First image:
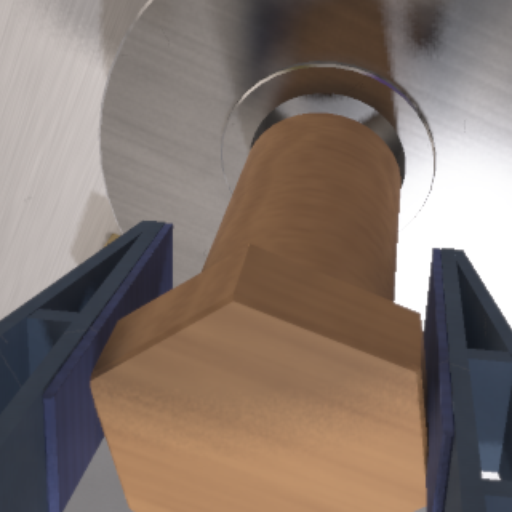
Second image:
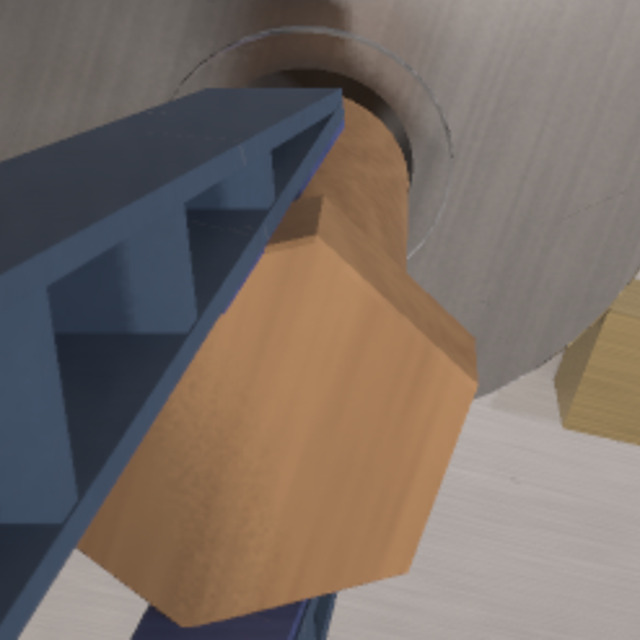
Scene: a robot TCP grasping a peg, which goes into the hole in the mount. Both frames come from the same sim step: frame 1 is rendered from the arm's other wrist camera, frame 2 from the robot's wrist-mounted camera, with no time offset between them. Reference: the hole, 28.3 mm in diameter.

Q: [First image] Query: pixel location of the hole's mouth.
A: [327, 164]

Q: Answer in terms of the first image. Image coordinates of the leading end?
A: [323, 177]

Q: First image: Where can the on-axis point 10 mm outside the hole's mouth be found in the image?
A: [320, 194]

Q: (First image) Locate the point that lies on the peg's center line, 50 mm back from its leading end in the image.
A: [276, 389]

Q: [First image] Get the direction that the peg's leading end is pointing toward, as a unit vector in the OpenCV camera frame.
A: [0.05, -0.46, 0.89]

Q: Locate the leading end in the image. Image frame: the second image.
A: [303, 182]

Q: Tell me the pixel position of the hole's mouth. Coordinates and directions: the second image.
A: [306, 168]

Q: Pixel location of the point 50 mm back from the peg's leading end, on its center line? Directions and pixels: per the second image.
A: [258, 391]

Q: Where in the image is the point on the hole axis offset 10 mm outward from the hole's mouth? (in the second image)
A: [299, 198]

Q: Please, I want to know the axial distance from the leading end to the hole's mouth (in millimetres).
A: 4.4 mm

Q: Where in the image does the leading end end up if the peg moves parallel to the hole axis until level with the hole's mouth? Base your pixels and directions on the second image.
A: [306, 169]

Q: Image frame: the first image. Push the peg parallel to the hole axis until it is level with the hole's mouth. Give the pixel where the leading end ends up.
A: [326, 164]
